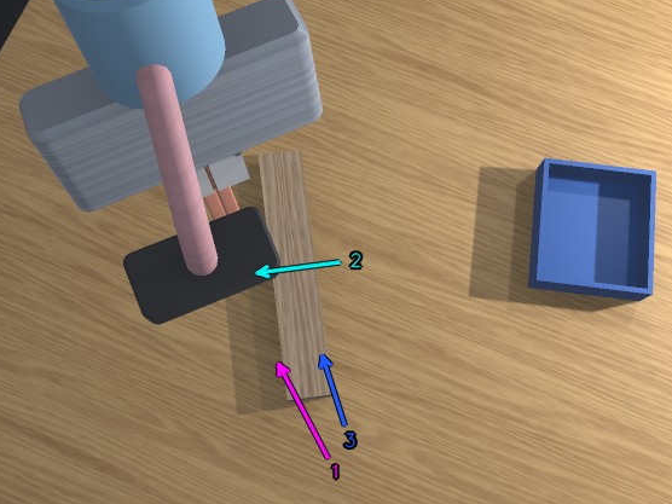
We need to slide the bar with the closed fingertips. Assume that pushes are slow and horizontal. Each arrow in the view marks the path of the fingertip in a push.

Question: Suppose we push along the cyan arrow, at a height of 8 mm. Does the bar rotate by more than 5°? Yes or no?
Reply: Yes
